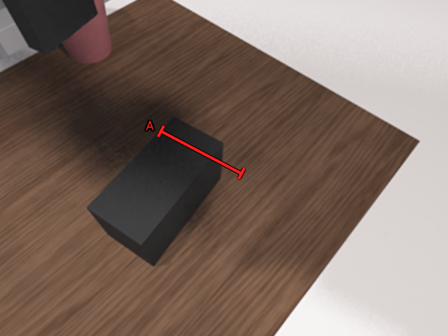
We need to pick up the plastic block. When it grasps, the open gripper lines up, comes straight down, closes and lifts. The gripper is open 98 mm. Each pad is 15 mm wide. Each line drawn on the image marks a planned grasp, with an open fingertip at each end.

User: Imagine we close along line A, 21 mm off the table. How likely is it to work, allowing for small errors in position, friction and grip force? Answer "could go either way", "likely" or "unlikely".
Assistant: likely
